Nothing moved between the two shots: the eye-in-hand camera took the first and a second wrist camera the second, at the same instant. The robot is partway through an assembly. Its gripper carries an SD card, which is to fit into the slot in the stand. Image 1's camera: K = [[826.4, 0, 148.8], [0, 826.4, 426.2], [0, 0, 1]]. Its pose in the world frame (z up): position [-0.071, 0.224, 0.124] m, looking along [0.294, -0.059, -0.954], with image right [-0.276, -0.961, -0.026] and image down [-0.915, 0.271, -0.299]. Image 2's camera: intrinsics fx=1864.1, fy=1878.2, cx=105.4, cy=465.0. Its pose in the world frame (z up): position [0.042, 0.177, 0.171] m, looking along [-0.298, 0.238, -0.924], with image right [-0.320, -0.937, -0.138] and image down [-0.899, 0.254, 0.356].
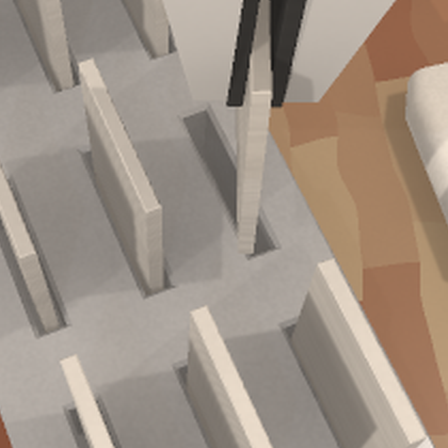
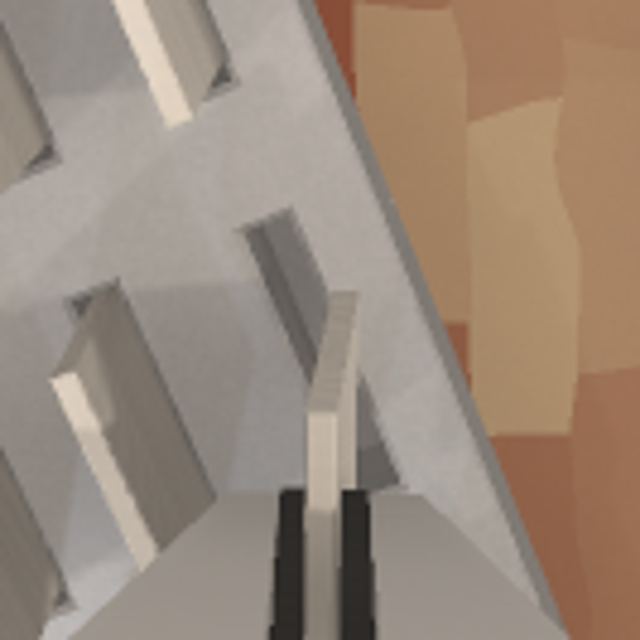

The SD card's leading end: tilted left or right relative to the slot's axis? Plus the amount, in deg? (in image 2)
Right, 2°
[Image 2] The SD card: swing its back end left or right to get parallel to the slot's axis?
Right
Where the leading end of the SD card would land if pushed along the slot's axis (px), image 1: (240, 201)
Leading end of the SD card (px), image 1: (244, 179)
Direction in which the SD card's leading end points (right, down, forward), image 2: [0.17, -0.34, 0.92]
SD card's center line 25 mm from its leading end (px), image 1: (255, 47)
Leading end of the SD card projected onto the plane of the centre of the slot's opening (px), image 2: (345, 406)
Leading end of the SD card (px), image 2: (343, 428)
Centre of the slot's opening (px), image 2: (323, 362)
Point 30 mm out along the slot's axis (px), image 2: (310, 491)
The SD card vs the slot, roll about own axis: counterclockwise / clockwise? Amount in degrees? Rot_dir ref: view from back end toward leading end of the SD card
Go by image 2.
Clockwise, 23°
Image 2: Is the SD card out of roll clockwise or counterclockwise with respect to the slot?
Clockwise
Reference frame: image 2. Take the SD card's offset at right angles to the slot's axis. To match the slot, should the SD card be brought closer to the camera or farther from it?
Closer
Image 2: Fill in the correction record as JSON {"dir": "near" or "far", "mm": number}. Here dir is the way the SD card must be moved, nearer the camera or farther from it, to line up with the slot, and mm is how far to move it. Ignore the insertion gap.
{"dir": "near", "mm": 3.9}
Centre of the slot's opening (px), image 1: (227, 178)
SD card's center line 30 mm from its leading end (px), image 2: (320, 570)
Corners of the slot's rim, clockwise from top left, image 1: (181, 115), (206, 106), (276, 245), (250, 255)
